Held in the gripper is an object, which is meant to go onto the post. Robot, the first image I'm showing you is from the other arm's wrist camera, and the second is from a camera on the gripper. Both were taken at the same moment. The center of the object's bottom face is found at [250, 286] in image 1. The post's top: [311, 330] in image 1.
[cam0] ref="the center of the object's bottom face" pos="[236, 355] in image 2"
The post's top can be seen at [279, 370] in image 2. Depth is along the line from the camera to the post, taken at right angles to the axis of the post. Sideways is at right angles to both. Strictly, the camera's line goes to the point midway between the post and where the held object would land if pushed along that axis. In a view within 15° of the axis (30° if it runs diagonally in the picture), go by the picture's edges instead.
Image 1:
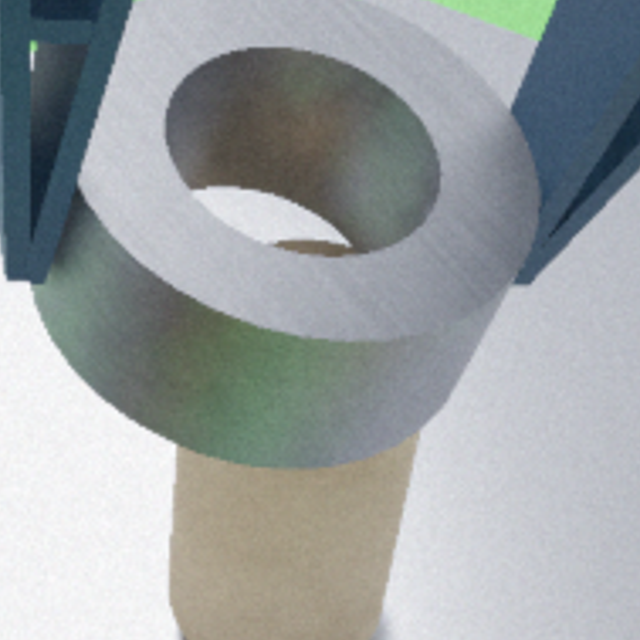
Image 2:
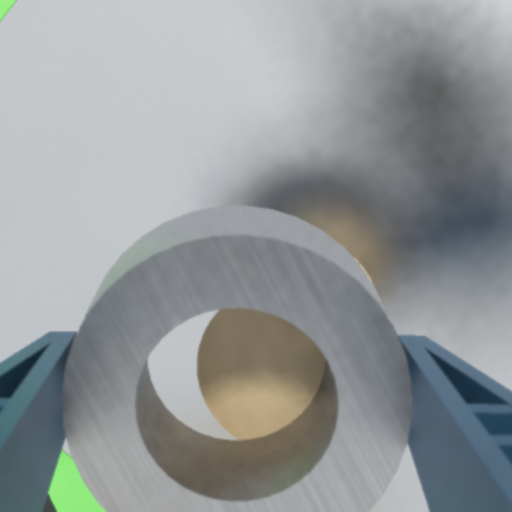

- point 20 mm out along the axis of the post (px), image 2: [252, 427]
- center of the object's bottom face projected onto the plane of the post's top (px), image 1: [247, 315]
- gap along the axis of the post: 3.2 mm
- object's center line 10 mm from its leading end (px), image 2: [236, 388]
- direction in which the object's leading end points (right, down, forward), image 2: [0.01, -0.16, 0.99]
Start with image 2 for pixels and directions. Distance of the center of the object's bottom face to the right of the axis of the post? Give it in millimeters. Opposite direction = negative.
-4.9
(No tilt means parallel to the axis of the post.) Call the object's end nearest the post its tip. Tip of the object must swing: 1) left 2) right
2
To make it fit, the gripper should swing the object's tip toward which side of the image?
Right
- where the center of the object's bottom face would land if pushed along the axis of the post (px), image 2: [241, 348]
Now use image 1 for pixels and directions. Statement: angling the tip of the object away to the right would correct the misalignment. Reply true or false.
true
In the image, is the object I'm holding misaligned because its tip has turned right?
No
